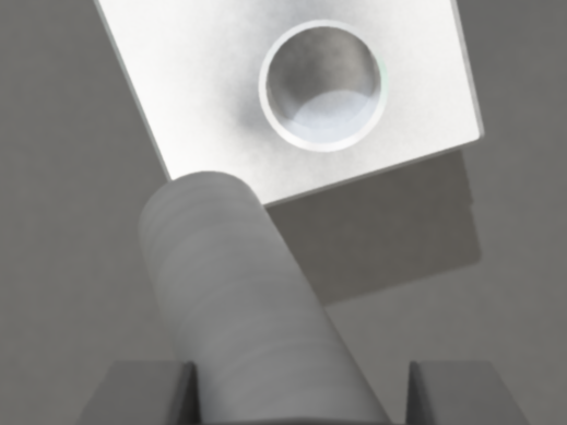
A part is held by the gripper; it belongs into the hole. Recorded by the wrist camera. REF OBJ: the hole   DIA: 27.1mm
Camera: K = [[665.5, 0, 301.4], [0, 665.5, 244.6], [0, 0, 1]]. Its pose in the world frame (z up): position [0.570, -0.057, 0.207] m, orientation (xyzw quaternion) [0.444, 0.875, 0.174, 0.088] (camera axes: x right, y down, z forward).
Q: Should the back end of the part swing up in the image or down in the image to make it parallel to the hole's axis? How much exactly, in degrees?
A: 14 degrees up

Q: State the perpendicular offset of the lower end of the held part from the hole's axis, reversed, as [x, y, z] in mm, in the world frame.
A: [-27.1, 8.5, 0.0]

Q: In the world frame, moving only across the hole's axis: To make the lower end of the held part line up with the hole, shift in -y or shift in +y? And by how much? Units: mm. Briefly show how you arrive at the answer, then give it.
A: Move right ≈ 22.9 mm, along [-0.59, 0.81, 0.00]
Move down in the image ≈ -16.8 mm, along [0.81, 0.59, 0.00]
y: 22.9 × 0.81 + -16.8 × 0.59 = 8.6 mm
Final answer: 8.6 mm +y

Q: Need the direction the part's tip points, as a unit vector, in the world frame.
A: [0.02, -0.42, -0.91]

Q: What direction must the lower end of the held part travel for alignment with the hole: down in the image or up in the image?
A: Up

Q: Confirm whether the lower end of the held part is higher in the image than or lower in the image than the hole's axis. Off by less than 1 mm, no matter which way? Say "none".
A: Lower

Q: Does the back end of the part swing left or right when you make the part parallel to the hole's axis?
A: Left
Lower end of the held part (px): [201, 225]
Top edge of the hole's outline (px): [324, 26]
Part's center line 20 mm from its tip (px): [232, 295]
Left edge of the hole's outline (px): [265, 88]
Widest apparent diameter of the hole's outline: 119 px
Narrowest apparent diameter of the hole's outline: 116 px
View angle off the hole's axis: 9 degrees
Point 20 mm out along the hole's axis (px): [326, 104]
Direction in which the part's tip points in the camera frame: [-0.35, -0.56, 0.75]
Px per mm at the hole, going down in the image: 4.4
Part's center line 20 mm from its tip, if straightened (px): [183, 273]
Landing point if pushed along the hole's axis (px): [227, 158]
